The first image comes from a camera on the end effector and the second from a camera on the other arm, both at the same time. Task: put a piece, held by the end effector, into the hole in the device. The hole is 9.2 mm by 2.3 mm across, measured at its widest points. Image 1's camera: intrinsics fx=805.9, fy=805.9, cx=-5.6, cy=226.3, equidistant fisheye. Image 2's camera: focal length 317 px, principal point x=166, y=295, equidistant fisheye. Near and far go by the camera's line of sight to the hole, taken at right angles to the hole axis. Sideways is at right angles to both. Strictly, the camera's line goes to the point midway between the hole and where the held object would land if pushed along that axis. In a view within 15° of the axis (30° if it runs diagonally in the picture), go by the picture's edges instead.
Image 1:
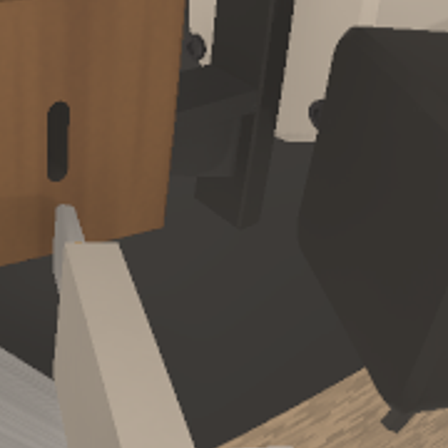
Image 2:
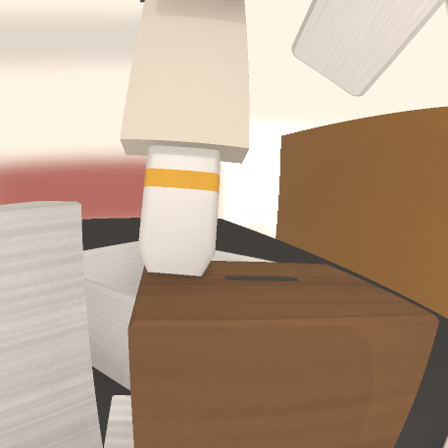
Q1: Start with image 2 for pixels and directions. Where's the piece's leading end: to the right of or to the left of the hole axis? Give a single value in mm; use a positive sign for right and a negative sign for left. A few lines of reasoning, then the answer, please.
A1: Leading end at x=174, y=274, hole at x=262, y=278
Gap along the axis ≈ 0.5 mm
Pushed straight in, it lands at x=174, y=278
Its miss has a component of 88.4 px left
Scale that way ≈ 8.72 px/mm
Offset = 88.4 / 8.72 = 10.1 mm
So: -10.1
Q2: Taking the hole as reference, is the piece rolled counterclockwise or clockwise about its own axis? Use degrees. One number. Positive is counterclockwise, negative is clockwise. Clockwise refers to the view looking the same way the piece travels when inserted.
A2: -4
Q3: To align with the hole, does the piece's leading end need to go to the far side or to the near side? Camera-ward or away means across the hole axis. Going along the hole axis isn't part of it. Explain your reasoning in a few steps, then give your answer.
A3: Image 2: leading end at x=174, y=274, hole at x=262, y=278
Image 1: leading end at x=60, y=229, hole at x=58, y=142
Let g be the gap along the axis, d the offset away from image 2's camera, and s the offset to the right in image 2
s ≈ -10.1 mm
In image 2 it looks -0.3 mm out along the axis: 0.98 g + 0.21 d + 0.03 s = -0.3
In image 1 it looks 7.1 mm out along the axis: 0.6 g - 0.59 d - 0.54 s = 7.1
Solving: g = 0.5 mm, d = -2.3 mm
So: far side
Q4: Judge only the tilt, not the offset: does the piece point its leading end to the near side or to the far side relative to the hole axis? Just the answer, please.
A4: near side
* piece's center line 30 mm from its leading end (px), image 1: x=115, y=426
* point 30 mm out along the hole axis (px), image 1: x=218, y=329
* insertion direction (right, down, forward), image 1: [-0.33, -0.53, 0.78]
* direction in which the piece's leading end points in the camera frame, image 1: [-0.07, -0.50, 0.86]
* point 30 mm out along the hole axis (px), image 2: x=263, y=36
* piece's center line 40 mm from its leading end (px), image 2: x=194, y=15
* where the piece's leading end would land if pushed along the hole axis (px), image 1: x=58, y=226
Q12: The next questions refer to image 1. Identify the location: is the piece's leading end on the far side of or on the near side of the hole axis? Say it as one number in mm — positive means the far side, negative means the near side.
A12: 8.9
